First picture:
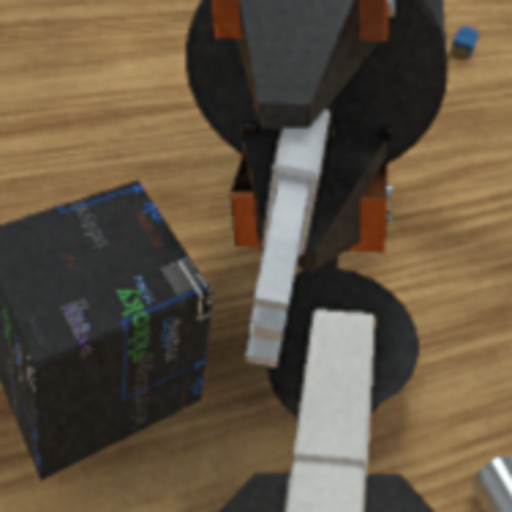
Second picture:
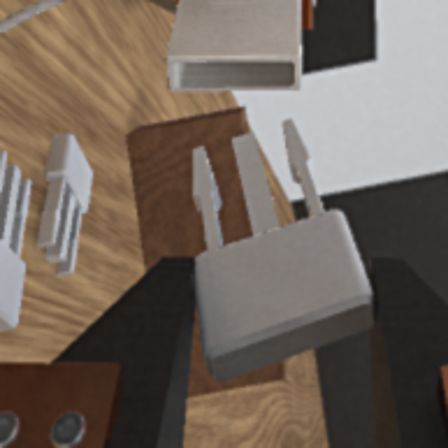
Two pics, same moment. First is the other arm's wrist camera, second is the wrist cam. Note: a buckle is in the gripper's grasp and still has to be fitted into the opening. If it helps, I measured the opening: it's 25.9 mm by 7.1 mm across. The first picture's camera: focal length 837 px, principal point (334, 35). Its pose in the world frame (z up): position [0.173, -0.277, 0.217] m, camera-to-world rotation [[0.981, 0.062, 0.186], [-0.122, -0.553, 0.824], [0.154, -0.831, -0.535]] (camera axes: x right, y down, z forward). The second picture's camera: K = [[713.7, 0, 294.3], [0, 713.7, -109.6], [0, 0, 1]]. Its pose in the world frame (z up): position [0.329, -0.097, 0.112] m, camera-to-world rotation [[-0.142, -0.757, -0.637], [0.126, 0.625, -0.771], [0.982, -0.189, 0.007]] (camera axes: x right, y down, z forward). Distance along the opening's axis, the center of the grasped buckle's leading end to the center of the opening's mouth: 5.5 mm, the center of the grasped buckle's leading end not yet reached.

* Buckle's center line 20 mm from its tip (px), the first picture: (284, 239)
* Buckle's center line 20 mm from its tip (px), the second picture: (264, 219)
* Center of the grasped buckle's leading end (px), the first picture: (265, 333)
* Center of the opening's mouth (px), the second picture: (234, 74)
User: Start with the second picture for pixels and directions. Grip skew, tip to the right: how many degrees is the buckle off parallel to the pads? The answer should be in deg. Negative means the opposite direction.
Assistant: -14
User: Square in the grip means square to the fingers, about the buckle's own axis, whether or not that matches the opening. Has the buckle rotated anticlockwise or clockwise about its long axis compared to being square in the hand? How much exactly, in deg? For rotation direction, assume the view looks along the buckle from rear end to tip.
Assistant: 11° anticlockwise
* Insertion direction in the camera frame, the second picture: [0.00, -0.46, 0.89]
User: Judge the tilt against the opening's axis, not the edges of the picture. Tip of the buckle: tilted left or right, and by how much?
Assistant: Left by 13°
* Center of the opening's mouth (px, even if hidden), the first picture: (342, 373)
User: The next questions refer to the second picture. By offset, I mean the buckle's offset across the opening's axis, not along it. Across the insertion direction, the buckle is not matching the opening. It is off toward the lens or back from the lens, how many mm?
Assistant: Back from the lens, 13.8 mm.
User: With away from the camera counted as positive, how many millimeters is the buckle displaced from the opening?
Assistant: 13.8 mm
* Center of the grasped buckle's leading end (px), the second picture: (245, 143)
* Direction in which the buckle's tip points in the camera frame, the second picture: [-0.24, -0.41, 0.88]
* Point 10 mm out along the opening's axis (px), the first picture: (347, 328)
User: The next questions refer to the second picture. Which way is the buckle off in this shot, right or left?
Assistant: It's off to the right.
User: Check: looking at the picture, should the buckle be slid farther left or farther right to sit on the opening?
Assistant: Farther left
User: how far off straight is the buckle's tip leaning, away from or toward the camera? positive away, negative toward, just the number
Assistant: +3°
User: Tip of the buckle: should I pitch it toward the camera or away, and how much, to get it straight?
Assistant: Toward, 3°
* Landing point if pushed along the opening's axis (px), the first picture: (260, 358)
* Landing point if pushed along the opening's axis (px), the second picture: (246, 124)
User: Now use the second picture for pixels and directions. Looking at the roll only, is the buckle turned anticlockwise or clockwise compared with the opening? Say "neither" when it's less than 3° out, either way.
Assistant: Anticlockwise
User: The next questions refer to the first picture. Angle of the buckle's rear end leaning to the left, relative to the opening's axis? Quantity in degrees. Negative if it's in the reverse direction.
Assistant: 0
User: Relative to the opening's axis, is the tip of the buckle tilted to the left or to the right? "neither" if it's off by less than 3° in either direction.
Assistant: neither
